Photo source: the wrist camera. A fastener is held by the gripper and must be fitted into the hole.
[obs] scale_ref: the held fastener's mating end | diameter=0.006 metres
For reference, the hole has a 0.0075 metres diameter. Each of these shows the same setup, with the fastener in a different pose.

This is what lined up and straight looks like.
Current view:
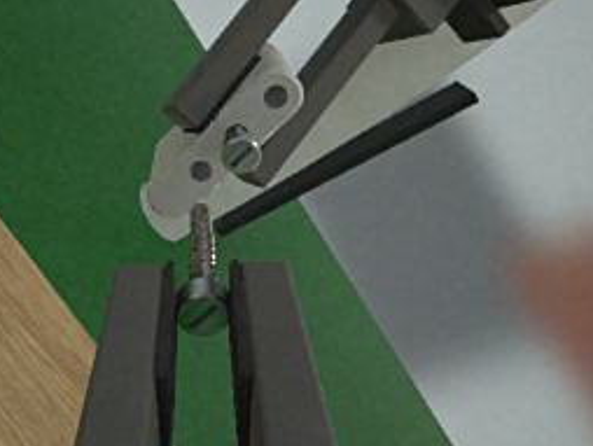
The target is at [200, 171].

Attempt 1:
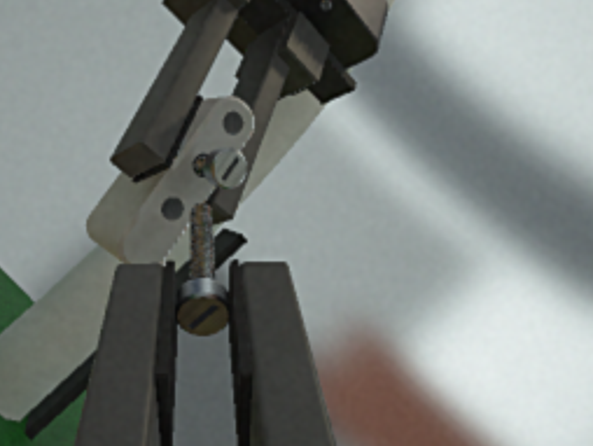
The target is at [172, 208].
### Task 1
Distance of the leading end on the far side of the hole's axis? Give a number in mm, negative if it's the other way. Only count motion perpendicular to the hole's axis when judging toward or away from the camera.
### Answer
1.0

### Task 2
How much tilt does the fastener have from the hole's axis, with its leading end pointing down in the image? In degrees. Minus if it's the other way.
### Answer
-28

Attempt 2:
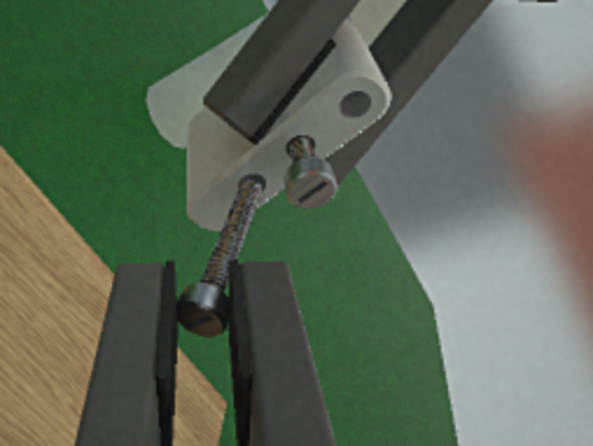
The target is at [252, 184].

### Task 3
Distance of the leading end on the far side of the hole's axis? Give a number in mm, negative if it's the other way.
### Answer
-0.1

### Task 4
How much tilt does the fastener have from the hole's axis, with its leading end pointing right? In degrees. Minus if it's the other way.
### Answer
19

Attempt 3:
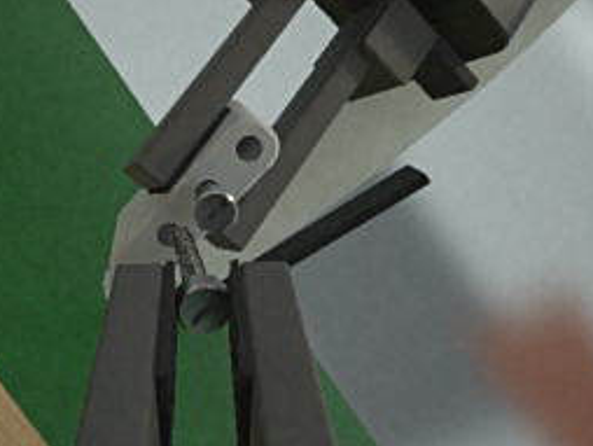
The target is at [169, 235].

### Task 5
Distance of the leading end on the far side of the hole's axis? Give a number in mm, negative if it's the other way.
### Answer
-0.2

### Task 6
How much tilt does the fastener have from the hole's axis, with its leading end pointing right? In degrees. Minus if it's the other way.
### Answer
-3

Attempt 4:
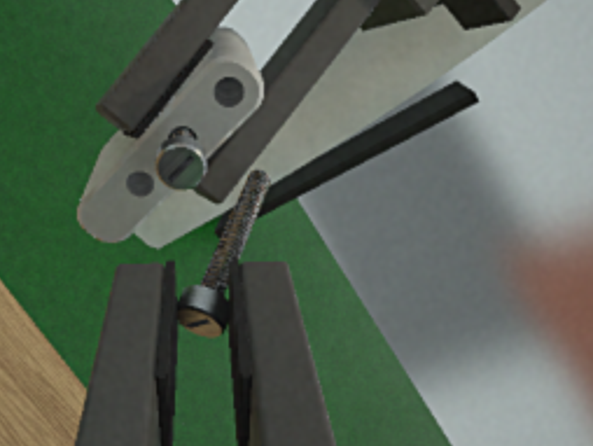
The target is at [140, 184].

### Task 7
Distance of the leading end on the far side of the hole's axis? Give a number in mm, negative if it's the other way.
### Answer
-2.4

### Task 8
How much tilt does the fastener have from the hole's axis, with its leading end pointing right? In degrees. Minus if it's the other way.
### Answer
22
